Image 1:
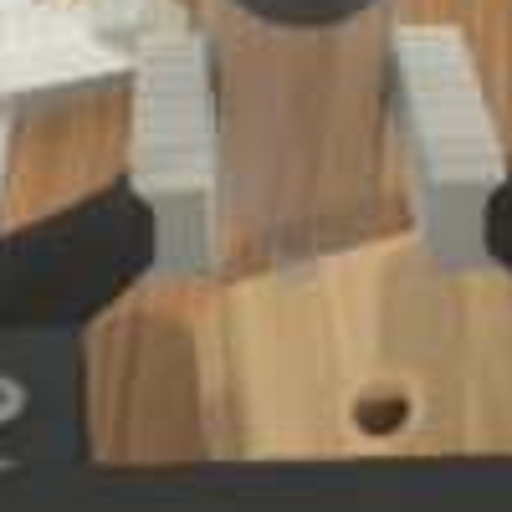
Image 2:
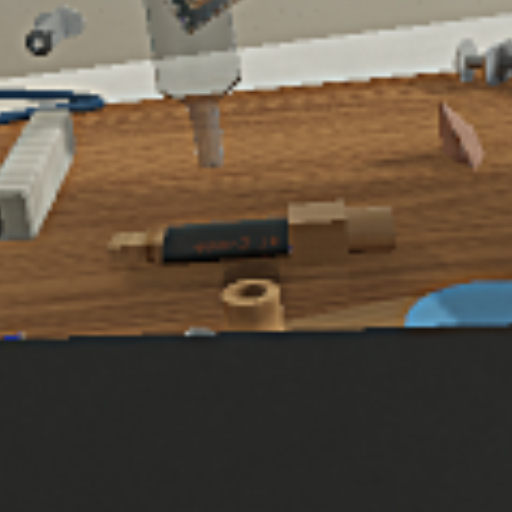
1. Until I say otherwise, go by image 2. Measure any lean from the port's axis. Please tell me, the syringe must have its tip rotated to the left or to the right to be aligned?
To the left.
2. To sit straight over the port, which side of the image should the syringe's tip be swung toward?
Left
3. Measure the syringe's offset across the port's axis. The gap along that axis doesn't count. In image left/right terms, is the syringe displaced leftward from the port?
Yes
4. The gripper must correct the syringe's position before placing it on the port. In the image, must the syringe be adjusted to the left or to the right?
To the right
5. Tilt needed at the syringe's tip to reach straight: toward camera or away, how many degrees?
Away, 21°
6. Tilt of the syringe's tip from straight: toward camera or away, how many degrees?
Toward, 21°
